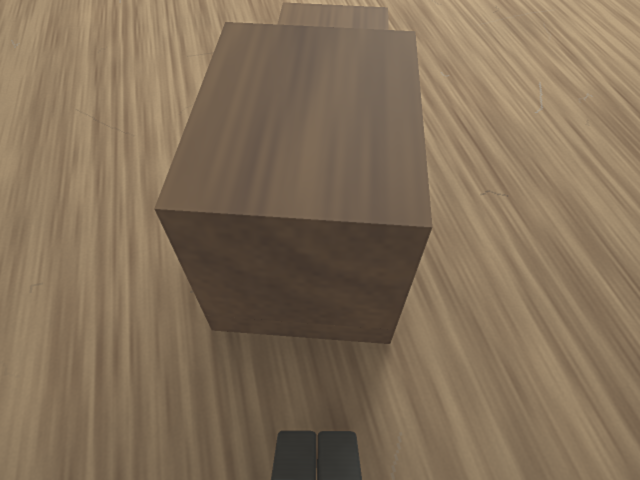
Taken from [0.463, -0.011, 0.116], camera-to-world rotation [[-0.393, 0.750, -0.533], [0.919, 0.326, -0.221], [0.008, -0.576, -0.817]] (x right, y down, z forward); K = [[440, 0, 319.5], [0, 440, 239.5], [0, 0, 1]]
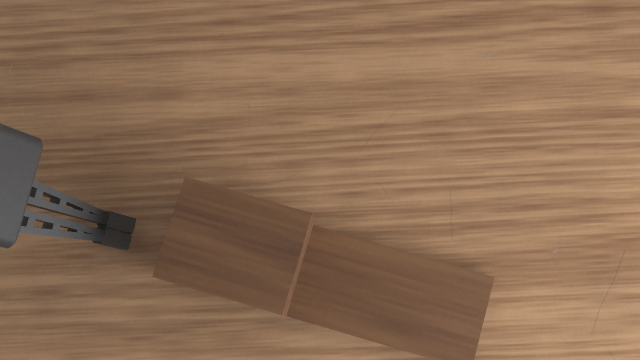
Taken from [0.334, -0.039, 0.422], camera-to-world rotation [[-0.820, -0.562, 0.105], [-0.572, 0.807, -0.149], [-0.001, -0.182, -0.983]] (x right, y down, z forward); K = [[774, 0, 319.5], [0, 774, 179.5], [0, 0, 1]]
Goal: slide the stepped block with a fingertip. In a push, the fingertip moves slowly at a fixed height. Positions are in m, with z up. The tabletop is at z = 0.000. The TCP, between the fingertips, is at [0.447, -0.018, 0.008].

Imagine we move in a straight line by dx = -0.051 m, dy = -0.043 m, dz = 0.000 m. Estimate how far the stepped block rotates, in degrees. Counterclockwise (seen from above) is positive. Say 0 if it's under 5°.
-10

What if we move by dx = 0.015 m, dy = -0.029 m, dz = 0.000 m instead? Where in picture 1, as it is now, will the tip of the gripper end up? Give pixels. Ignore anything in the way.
[167, 467]

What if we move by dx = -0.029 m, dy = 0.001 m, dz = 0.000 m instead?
[365, 341]

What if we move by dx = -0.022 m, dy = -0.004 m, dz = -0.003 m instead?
[335, 363]

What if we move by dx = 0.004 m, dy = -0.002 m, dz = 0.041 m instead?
[297, 424]

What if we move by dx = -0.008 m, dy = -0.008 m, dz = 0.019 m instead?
[298, 379]
